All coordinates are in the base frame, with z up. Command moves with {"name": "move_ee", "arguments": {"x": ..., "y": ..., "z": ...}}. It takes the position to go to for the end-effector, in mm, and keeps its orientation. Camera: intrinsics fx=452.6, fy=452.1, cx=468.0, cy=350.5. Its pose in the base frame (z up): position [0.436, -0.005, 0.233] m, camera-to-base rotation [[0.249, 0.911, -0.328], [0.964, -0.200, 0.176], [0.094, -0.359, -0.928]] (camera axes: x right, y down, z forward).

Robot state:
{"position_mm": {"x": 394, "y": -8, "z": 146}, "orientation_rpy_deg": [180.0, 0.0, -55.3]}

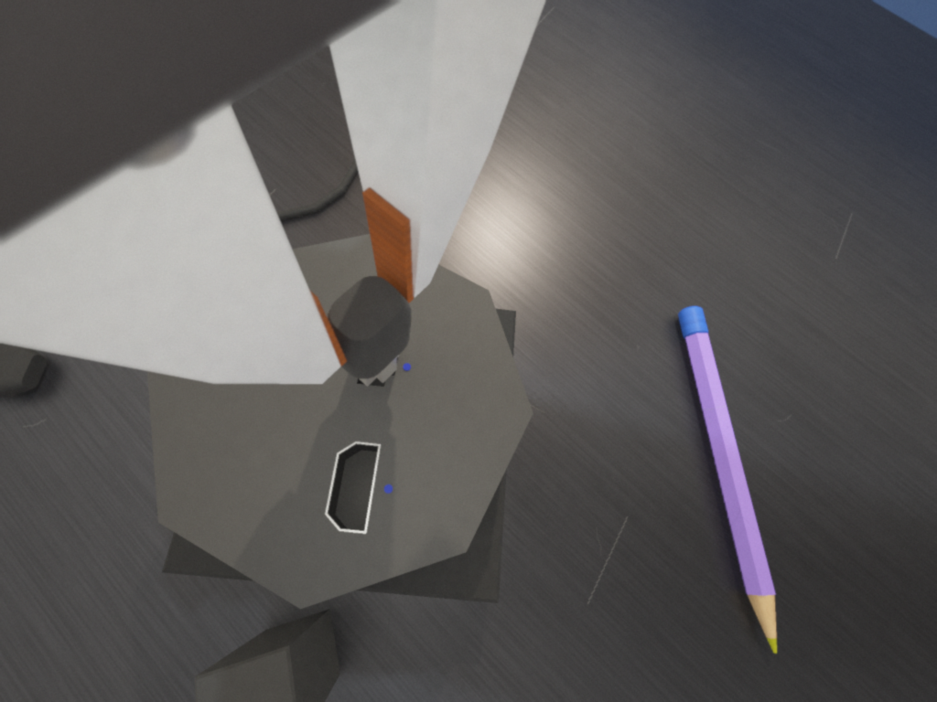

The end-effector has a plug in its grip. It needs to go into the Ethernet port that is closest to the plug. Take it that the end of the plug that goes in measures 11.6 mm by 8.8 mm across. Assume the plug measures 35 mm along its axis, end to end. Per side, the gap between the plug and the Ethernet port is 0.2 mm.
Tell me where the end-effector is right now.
{"x": 394, "y": -8, "z": 146}

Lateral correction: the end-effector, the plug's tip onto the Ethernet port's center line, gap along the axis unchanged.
{"name": "move_ee", "arguments": {"x": 394, "y": -8, "z": 146}}
